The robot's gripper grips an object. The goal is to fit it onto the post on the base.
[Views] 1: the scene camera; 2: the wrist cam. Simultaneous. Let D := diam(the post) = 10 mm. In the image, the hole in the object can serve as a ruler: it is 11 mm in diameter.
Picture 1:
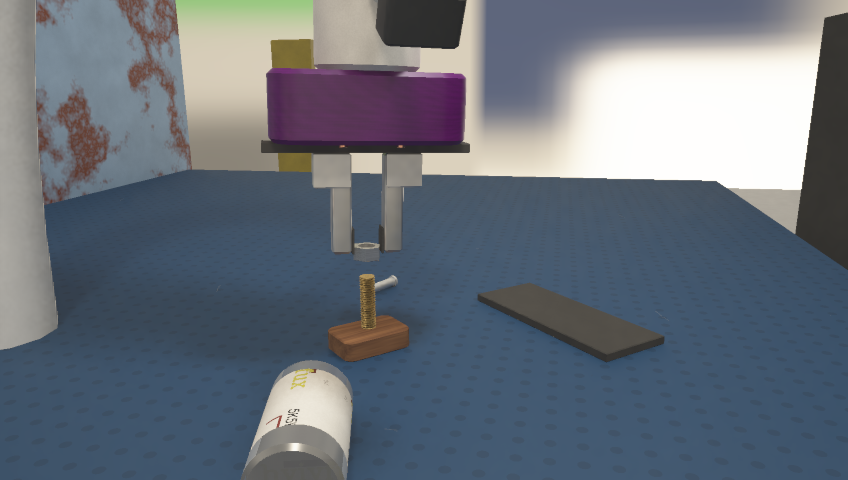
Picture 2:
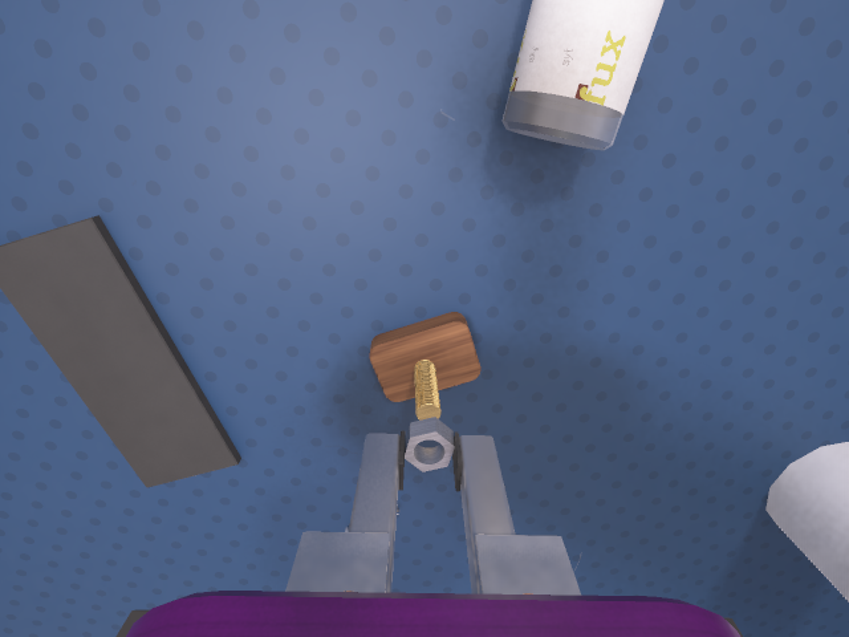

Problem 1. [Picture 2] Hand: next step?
Swing the object's tail end 2° right, pivoting on its leading end. Shift the object 0.6 mm right and 1.7 mm toward the camera. Then slide it straight on.
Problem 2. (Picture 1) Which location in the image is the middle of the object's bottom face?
[366, 258]
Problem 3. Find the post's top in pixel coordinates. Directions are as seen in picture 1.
[367, 275]
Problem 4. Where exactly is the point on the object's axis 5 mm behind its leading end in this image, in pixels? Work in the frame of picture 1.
[366, 250]
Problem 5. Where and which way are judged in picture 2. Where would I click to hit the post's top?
[428, 414]
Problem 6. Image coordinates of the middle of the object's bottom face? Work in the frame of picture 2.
[428, 436]
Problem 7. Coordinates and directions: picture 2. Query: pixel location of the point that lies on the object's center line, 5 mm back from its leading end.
[429, 445]
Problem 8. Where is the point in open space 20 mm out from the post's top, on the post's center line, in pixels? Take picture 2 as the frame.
[431, 449]
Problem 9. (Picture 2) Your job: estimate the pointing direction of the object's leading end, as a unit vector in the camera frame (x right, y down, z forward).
[-0.01, -0.41, 0.91]
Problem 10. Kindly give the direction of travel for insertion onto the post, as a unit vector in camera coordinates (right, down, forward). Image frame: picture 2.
[-0.04, -0.40, 0.92]
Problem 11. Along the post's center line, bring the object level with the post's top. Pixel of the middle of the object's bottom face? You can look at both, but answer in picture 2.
[427, 417]
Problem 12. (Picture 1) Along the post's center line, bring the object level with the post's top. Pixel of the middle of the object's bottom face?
[367, 275]
